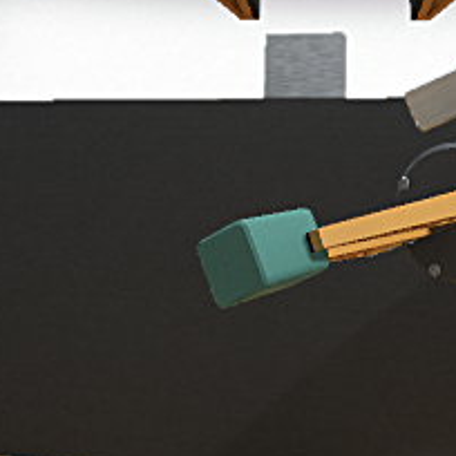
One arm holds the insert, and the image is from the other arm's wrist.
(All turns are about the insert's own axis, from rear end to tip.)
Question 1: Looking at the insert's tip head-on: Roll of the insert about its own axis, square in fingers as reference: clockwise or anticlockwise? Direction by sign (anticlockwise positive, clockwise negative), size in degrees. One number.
5
